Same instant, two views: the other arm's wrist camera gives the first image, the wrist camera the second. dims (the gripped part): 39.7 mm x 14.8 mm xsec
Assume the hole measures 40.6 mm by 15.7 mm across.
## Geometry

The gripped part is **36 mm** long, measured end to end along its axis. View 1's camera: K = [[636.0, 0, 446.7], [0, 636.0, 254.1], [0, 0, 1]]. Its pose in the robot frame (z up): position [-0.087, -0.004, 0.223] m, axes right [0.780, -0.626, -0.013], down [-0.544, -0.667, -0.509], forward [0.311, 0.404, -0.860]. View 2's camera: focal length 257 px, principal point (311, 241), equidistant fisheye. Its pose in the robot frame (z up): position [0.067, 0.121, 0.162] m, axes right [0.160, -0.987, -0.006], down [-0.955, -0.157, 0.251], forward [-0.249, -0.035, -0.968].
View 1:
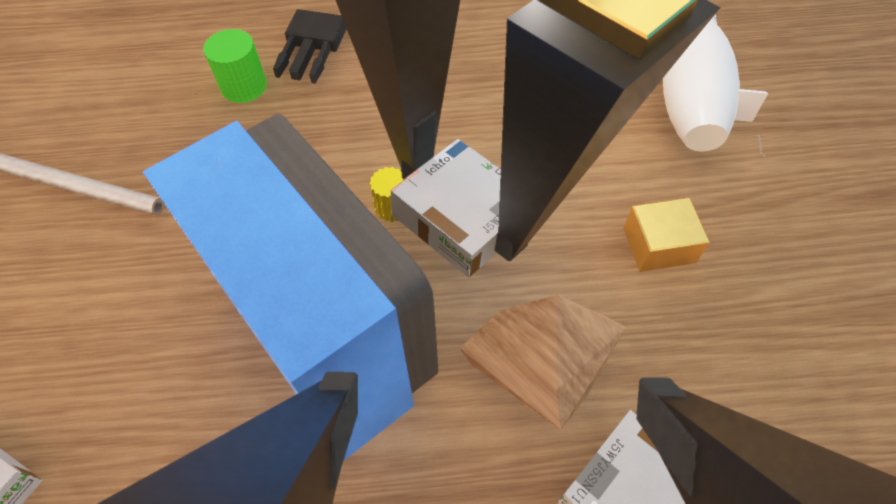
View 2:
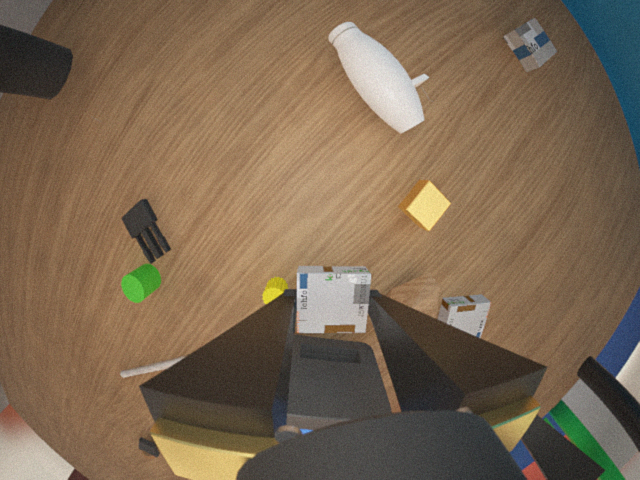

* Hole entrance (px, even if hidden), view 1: (381, 292)
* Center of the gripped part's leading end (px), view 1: (429, 234)
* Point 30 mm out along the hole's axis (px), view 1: (448, 246)
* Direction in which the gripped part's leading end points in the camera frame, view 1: [-0.68, 0.59, -0.43]
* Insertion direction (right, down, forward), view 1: [-0.78, 0.54, -0.31]
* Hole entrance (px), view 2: (330, 353)
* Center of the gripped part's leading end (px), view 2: (330, 327)
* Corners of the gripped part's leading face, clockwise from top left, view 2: (297, 320), (360, 321), (365, 332), (296, 332)
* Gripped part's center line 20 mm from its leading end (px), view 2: (332, 296)
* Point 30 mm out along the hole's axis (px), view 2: (339, 316)
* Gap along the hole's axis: 25.7 mm
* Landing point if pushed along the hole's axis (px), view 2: (322, 358)
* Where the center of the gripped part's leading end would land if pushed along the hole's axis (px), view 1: (370, 273)
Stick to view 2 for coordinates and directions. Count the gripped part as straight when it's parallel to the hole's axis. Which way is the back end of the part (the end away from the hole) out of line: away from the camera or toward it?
Away from the camera
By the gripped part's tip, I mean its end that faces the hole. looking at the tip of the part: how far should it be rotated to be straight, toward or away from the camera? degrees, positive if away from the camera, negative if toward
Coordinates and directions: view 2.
+3°
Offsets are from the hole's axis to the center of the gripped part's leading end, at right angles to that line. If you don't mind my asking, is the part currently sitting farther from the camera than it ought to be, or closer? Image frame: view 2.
closer
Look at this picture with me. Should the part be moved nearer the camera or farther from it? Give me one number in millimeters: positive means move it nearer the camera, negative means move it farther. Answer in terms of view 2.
-7.3 mm
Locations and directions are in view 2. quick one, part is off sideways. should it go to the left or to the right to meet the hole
to the right
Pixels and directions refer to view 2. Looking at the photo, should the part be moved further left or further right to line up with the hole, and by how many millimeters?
Further right, 4.1 mm
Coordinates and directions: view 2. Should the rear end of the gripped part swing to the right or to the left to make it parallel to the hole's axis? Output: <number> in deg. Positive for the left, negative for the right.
-9
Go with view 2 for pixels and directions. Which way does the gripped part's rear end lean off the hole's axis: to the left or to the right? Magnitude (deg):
9 deg left
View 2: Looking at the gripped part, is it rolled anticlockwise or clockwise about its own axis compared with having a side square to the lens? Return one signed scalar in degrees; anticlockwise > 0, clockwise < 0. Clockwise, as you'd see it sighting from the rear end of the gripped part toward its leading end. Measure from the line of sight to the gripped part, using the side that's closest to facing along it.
6
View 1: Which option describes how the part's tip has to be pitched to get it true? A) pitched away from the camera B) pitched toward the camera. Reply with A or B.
A
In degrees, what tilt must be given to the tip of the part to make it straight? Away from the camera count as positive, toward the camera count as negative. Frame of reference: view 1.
+8°
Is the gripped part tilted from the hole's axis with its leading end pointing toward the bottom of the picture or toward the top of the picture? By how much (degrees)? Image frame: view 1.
5 deg down
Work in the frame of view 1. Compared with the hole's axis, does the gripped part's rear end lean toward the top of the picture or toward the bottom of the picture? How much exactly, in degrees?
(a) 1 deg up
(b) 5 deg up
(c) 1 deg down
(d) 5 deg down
b
